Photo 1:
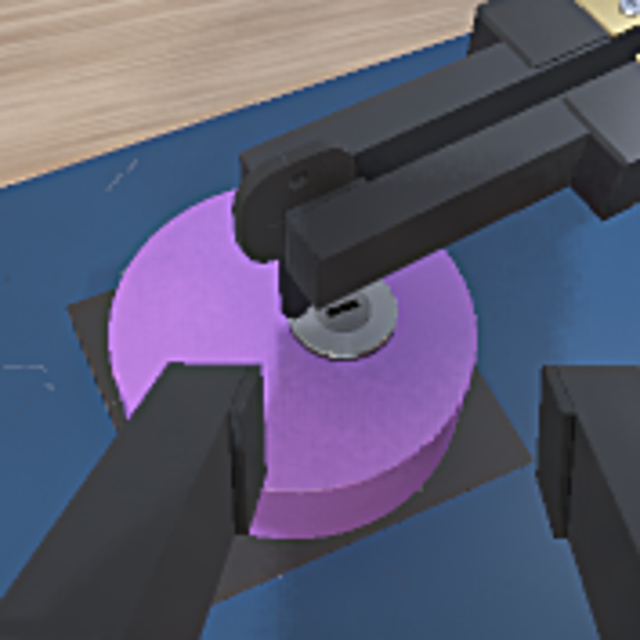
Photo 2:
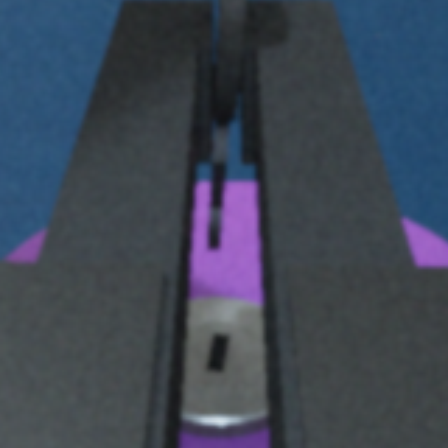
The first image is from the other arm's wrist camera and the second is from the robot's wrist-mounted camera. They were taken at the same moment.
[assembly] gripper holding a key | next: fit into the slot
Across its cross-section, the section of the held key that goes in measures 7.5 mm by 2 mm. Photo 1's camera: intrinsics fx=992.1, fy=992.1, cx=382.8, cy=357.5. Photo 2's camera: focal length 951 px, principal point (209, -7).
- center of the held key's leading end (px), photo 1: (297, 314)
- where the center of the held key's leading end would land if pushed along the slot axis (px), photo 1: (297, 335)

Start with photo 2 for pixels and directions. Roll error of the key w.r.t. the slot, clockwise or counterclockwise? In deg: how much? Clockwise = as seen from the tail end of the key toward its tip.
7° counterclockwise
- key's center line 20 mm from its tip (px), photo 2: (222, 126)

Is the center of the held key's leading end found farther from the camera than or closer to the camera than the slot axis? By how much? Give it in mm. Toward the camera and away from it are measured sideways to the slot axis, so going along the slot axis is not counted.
12.8 mm farther

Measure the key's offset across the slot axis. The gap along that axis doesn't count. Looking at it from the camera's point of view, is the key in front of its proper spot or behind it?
behind
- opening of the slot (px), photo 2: (218, 352)
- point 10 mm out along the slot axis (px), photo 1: (344, 283)
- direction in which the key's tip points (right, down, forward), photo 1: [-0.06, 0.55, 0.83]
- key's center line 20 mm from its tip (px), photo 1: (296, 256)
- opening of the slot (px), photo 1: (342, 308)
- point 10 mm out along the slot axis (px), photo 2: (219, 291)
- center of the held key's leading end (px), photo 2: (213, 246)

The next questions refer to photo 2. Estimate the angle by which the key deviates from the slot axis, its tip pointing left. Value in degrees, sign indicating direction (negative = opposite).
3
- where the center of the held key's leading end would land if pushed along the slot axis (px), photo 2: (212, 295)
